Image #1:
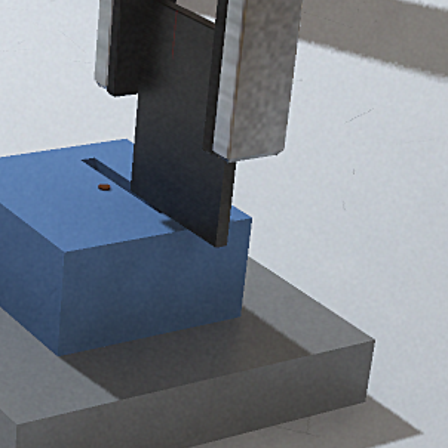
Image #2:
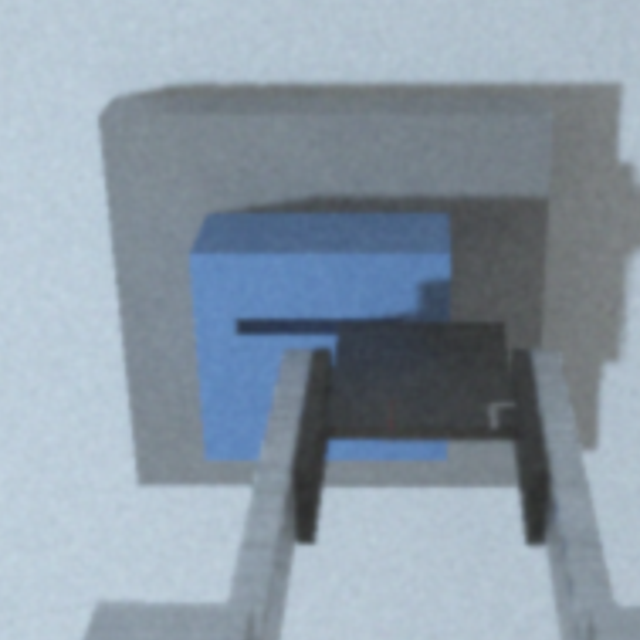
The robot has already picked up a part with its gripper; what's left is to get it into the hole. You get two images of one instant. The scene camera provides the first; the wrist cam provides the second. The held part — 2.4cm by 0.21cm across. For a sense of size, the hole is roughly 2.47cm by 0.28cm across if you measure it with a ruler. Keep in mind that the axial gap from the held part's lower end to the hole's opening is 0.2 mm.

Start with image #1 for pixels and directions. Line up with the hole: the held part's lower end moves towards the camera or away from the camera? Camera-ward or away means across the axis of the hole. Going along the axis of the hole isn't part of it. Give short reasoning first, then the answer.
Image #1: leading end at (176, 218), hole at (126, 184)
Image #2: leading end at (421, 328), hole at (319, 326)
Let g be the gap along the axis, d the offset away from image #1's camera, and s the offset to the right in image #1
s ≈ 8.4 mm
In image #1 it looks -4.5 mm out along the axis: 0.93 g + 0.37 d - 0.01 s = -4.5
In image #2 it looks 14.7 mm across the axis (right is positive): -0.91 d + 0.4 s = 14.7
Solving: g = 0.2 mm, d = -12.5 mm
Final answer: away

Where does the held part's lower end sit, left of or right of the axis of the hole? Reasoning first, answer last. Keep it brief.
Leading end at (176, 218), hole at (126, 184)
Gap along the axis ≈ 0.2 mm
Pushed straight in, it lands at (176, 218)
Its miss has a component of 53.1 px right
Scale that way ≈ 6.34 px/mm
Offset = 53.1 / 6.34 = 8.4 mm
Final answer: right

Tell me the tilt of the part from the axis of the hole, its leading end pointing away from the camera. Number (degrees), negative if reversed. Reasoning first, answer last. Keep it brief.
If it were straight, the part would be seen about 67° from end-on
It's seen about 67° from end-on
Its back end leans 67 - 67 = 0°
Final answer: 0

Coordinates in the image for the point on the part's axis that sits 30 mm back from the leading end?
(195, 29)

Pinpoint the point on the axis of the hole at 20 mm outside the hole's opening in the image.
(136, 65)

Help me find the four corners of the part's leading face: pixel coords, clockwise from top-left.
(129, 191), (141, 189), (226, 246), (215, 248)

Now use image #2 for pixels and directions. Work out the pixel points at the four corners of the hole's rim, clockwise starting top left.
(234, 317), (403, 318), (403, 335), (235, 335)

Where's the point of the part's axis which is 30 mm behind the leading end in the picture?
(420, 426)

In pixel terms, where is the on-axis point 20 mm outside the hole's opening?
(308, 388)

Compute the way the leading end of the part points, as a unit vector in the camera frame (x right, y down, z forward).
[0.02, -0.45, 0.90]

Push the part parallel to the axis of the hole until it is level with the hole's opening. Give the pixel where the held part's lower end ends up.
(421, 327)
